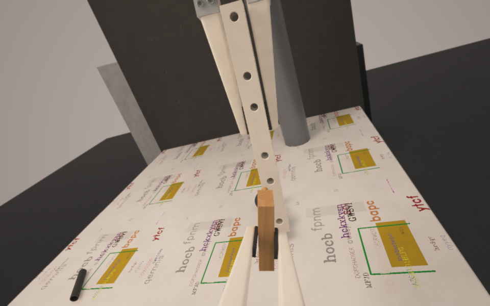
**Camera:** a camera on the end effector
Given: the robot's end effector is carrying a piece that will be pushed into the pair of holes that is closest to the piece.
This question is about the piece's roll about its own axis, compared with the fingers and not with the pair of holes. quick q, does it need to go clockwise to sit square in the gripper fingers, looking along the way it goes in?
yes
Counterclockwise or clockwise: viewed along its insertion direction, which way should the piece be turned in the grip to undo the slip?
It should be turned clockwise in the grip.
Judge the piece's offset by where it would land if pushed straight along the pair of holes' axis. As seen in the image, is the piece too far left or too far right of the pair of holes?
Too far left
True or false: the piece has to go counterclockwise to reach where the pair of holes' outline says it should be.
True.
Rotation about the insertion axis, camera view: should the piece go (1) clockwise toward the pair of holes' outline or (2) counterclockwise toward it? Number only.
2
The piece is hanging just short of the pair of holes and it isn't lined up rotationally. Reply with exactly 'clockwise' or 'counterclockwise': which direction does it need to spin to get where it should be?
counterclockwise
